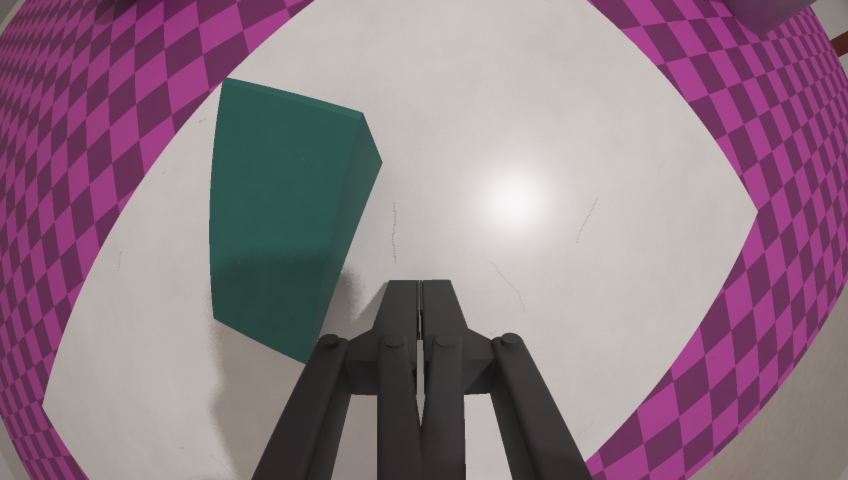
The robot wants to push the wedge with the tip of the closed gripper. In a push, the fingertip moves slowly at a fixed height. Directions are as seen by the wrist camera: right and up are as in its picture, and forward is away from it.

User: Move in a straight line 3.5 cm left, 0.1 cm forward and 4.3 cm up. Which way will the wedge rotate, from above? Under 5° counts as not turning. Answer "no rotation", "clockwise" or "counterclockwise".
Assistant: counterclockwise

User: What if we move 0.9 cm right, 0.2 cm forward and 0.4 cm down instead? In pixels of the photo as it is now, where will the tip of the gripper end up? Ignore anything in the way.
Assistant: [444, 304]
